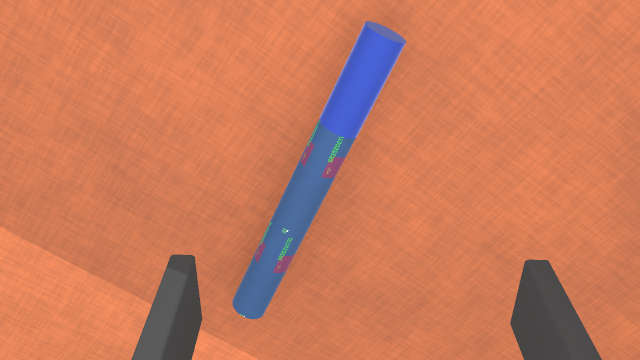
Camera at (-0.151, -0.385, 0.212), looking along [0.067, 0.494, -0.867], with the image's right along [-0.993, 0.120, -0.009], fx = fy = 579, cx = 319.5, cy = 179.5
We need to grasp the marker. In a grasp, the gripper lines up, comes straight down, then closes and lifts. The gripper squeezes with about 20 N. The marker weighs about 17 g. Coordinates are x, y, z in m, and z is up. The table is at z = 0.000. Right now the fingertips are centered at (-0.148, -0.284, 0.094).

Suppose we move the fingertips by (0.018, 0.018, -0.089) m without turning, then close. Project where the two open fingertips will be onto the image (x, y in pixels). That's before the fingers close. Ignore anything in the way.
(206, 182) and (408, 184)

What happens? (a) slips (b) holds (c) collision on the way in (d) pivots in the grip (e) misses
b
